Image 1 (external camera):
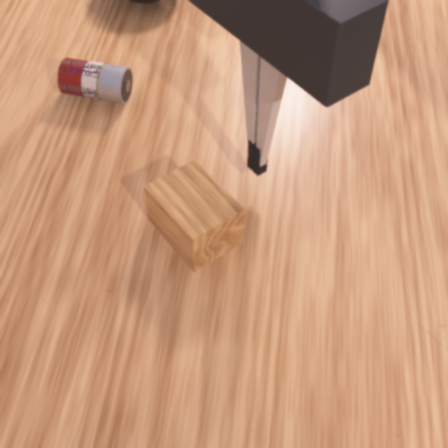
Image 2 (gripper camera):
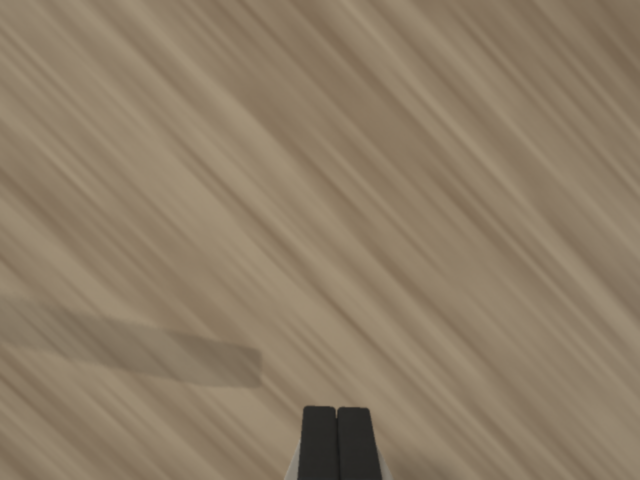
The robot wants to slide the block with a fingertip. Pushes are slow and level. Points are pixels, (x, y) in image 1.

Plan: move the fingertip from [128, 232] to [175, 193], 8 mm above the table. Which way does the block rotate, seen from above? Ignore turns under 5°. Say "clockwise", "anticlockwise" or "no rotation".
clockwise
